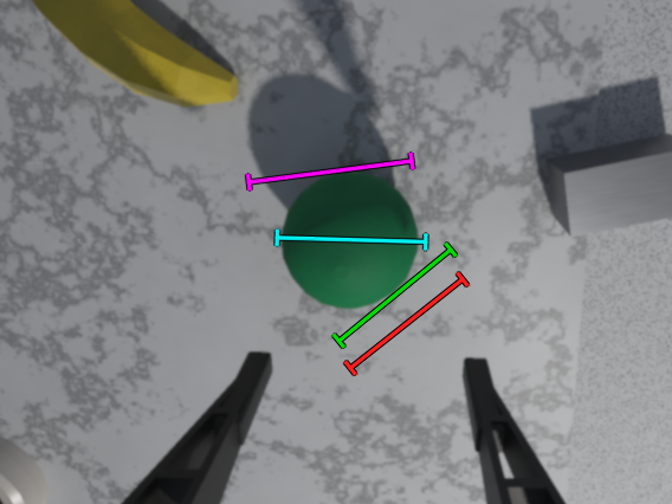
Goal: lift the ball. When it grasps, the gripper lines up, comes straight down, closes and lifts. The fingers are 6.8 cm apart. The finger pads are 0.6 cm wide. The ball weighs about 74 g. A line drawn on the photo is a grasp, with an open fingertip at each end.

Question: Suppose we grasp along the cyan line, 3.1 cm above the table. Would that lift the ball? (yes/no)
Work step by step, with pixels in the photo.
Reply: Open fingertips: [277, 237] and [425, 241]
Way in: clear.
The fingers overlap it by 3.0 cm from their tips.
Width at the pads: 6.1 cm
Once gripped, the pads press on it head-on.
Weight: about 74 g
Center of mass: [351, 238], 0.1 cm horizontally from the middle of where it's gripped
The pads can hold that.
Answer: yes
